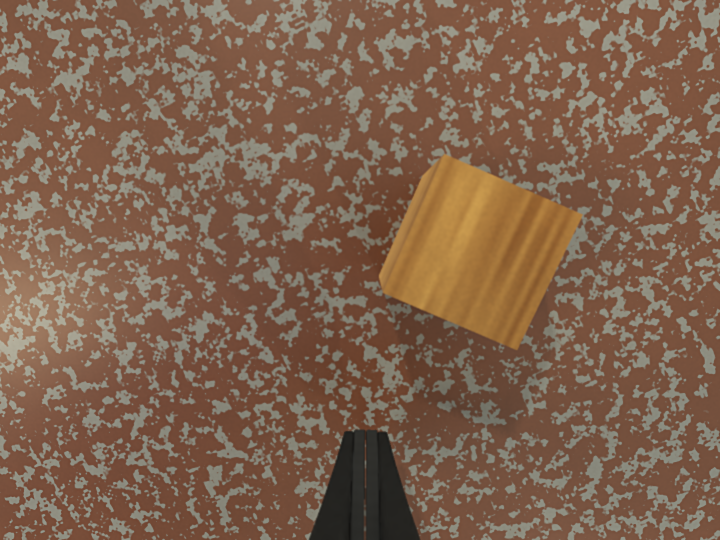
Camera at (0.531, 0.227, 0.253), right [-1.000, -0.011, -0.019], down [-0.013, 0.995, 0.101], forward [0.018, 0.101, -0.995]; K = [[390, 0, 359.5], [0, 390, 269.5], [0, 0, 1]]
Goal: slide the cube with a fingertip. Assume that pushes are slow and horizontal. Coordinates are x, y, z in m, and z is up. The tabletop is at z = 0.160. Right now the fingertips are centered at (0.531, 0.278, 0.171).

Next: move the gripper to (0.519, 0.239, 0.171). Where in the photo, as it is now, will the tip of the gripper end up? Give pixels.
(423, 285)

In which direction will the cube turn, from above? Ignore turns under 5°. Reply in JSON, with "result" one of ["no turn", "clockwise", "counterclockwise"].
{"result": "clockwise"}
